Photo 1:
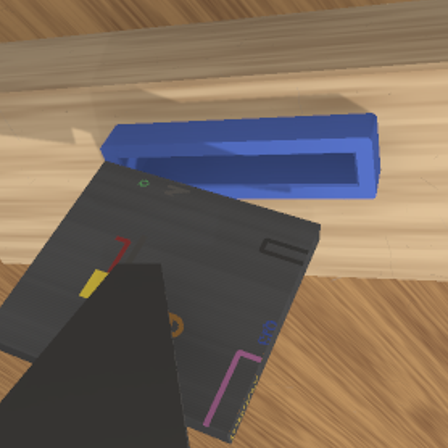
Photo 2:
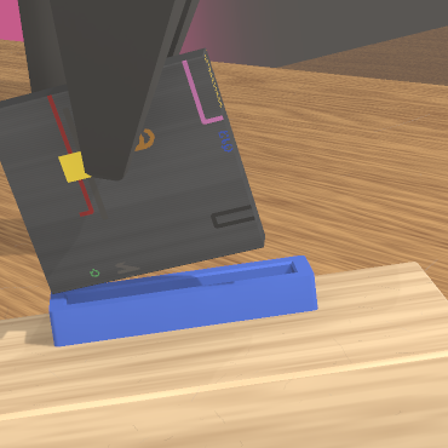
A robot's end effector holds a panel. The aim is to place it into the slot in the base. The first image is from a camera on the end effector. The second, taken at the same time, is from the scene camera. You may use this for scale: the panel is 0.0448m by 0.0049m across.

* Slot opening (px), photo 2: (180, 282)
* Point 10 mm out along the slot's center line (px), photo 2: (173, 236)

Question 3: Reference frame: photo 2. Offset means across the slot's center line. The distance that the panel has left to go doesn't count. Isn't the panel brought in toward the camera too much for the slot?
Yes

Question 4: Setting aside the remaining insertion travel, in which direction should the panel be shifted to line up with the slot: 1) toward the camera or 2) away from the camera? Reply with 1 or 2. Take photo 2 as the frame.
2
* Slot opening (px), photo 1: (233, 171)

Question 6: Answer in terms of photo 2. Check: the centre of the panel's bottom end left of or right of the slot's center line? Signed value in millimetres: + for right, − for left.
-4.0
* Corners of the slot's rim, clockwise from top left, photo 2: (66, 293), (290, 261), (295, 271), (66, 304)
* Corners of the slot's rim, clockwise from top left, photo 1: (119, 159), (353, 154), (356, 184), (131, 186)
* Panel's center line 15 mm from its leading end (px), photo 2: (134, 200)

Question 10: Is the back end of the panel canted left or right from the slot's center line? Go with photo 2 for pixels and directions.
Left
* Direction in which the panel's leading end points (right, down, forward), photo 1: [0.39, -0.79, 0.48]
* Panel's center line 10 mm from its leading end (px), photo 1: (186, 238)
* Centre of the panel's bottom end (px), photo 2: (157, 265)
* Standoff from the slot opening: 5.0 mm

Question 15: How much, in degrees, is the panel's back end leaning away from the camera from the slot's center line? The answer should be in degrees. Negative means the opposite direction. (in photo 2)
-8

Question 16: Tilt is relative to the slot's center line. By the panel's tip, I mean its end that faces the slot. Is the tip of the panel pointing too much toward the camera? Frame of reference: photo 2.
No

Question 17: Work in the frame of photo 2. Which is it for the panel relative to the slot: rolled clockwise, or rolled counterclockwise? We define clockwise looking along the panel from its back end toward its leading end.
Clockwise
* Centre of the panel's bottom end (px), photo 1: (209, 198)
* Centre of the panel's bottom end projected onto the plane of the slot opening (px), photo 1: (216, 182)
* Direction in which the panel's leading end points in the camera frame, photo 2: [0.30, 0.89, 0.36]
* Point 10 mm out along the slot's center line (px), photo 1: (218, 205)
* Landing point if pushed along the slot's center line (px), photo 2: (161, 289)
